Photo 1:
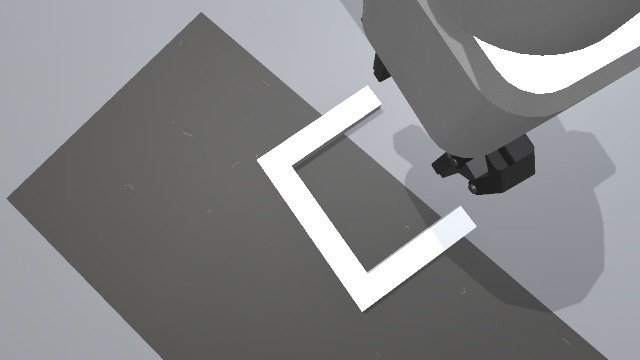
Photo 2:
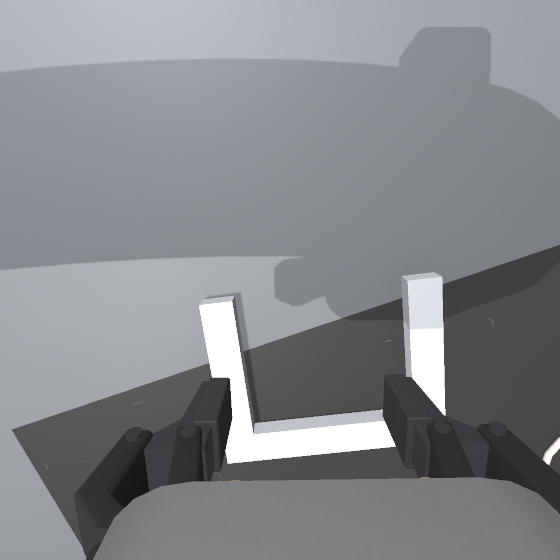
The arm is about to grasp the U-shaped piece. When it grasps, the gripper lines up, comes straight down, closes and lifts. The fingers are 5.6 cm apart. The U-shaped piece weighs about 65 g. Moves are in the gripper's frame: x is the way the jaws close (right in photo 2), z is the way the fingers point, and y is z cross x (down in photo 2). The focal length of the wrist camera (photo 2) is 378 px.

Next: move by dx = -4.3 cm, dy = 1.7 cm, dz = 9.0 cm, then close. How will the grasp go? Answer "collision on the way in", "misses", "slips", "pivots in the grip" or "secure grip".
secure grip

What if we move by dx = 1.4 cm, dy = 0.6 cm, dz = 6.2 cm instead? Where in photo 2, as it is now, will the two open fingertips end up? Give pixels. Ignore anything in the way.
(272, 345) and (378, 343)

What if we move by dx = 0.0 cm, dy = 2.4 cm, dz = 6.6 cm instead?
(249, 373) and (350, 371)

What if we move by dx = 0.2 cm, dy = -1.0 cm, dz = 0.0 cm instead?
(234, 373) and (389, 370)

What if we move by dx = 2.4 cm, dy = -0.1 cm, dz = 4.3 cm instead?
(292, 347) and (410, 345)

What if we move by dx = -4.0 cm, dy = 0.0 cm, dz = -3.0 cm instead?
(82, 455) and (272, 452)

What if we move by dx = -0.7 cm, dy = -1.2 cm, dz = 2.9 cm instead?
(223, 337) and (351, 334)
